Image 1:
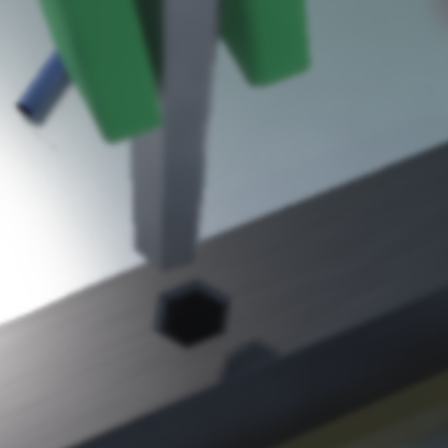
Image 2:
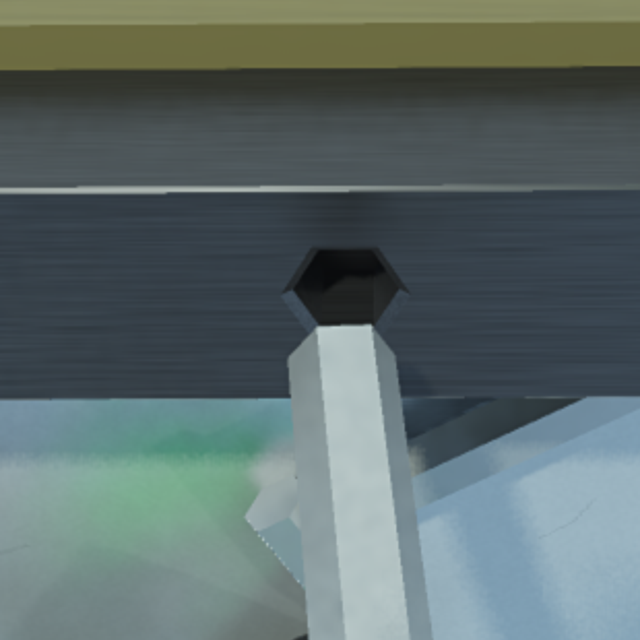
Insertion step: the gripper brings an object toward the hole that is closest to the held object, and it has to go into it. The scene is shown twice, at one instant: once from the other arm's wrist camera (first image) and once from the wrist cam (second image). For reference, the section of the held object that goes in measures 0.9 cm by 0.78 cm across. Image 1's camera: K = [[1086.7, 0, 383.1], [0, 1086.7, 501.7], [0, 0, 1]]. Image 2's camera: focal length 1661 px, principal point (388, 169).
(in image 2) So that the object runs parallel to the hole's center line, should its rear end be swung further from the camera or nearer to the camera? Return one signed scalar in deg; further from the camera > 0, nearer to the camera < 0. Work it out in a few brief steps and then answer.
Tip at (341, 351)
20 mm back along its center line: (362, 557)
If it were straight, that would be at (333, 512)
The difference has a component of 51.1 px further from the camera
At about 10.25 px/mm, that's 51.1 / 10.25 = 5.0 mm
Its rear end leans asin(5.0 / 20) = 14° that way, so its tip points nearer to the camera
Answer: -14
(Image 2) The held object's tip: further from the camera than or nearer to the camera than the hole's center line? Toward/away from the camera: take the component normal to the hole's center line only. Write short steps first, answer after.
Image 2: tip at (341, 351), hole at (345, 295)
Image 1: tip at (167, 242), hole at (192, 313)
Let g be the gap along the axis, d the offset away from image 2's camera, and s the offset to the right in image 2
s ≈ -0.2 mm
In image 2 it looks 4.7 mm out along the axis: 0.56 g + 0.83 d = 4.7
In image 1 it looks 9.4 mm out along the axis: 0.57 g - 0.81 d + 0.09 s = 9.4
Solving: g = 12.5 mm, d = -2.8 mm
Answer: nearer
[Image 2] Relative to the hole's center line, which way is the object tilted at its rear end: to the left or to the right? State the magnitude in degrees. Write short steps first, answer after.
Tip at (341, 351)
20 mm back along its center line: (362, 557)
If it were straight, that would be at (333, 512)
The difference has a component of 31.1 px to the right
At about 13.46 px/mm, that's 31.1 / 13.46 = 2.3 mm
Its rear end leans asin(2.3 / 20) = 7° that way, so its tip points to the left
Answer: right, 7°
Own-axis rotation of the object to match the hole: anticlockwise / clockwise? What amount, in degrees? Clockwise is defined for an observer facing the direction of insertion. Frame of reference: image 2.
anticlockwise, 4°
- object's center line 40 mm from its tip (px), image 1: (173, 49)
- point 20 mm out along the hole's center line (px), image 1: (164, 220)
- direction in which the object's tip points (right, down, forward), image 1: [-0.20, 0.22, 0.95]
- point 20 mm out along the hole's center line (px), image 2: (339, 433)
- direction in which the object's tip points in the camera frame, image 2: [-0.10, -0.70, 0.71]
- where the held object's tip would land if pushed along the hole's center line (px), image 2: (344, 270)
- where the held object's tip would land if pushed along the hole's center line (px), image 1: (184, 299)
